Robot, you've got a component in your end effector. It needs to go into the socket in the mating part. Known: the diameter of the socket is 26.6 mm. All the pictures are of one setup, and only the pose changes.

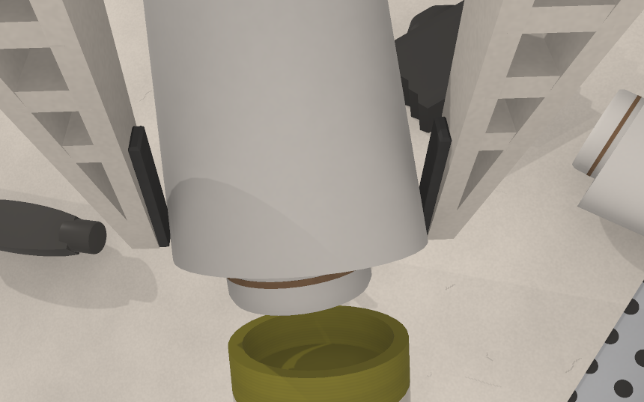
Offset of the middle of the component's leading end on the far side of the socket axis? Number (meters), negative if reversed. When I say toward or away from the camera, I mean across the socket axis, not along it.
-0.0020
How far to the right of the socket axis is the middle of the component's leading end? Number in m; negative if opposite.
-0.0023

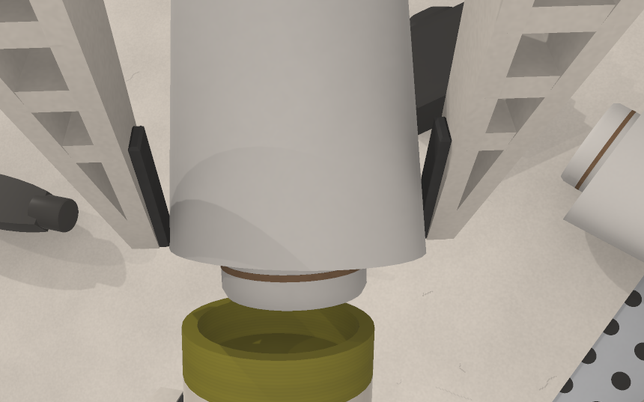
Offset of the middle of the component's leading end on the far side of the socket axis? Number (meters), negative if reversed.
+0.0029
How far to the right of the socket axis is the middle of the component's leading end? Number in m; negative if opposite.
+0.0026

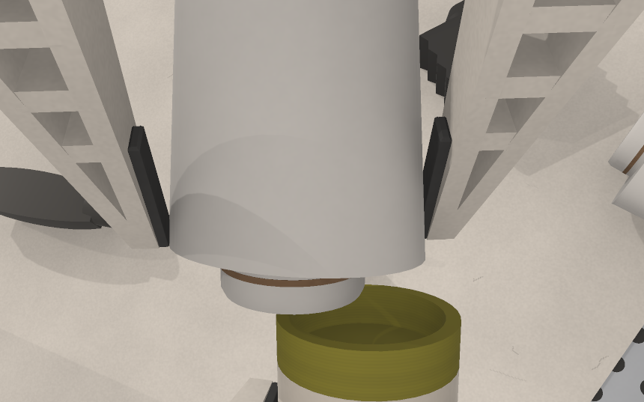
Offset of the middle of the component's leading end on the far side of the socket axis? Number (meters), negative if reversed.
-0.0018
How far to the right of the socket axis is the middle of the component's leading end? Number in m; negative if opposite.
-0.0127

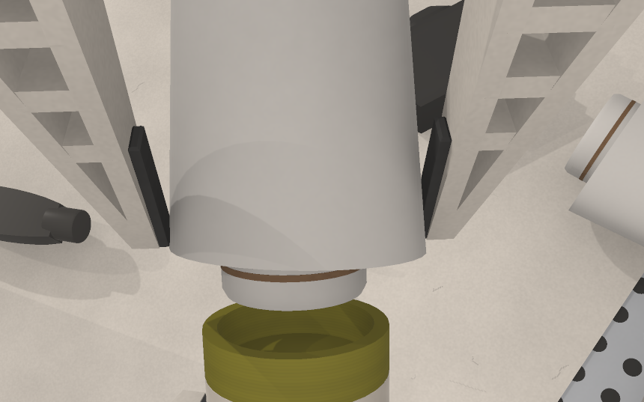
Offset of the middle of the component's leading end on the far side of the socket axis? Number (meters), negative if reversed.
0.0000
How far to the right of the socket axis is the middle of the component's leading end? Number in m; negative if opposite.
0.0000

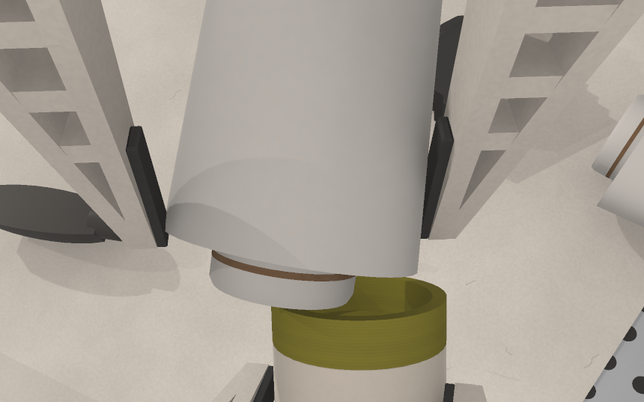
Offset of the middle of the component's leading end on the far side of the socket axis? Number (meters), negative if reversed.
-0.0086
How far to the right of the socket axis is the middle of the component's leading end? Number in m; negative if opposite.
-0.0134

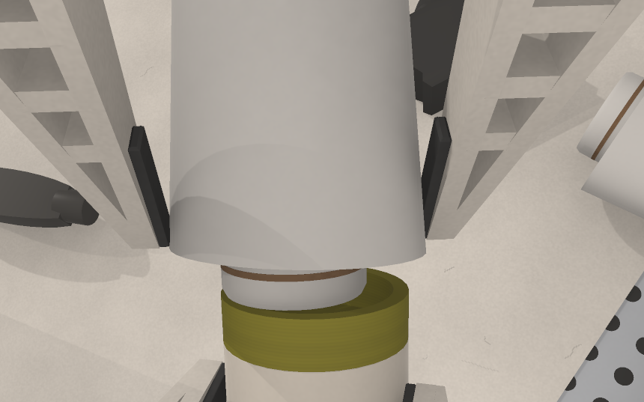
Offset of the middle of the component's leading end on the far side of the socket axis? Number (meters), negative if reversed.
-0.0007
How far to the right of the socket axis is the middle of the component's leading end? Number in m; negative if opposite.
-0.0034

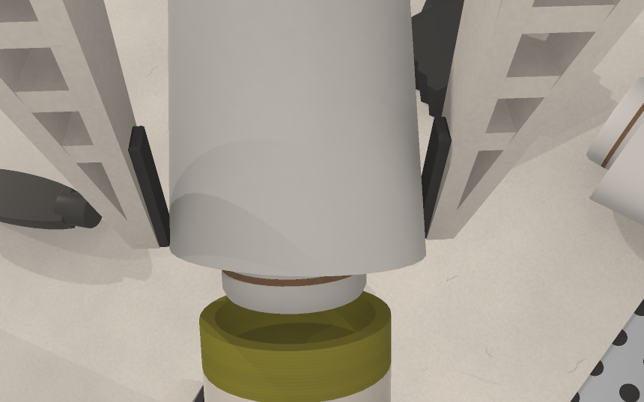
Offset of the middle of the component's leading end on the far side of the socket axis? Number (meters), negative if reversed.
+0.0028
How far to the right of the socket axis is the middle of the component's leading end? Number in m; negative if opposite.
+0.0001

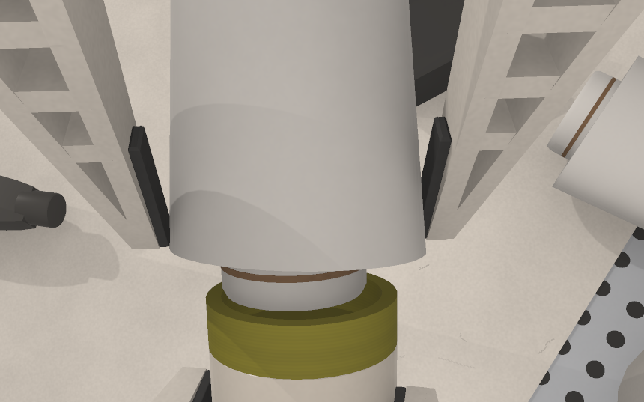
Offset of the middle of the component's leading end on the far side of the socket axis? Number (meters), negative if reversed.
+0.0015
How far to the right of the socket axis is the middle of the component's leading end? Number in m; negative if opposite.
-0.0011
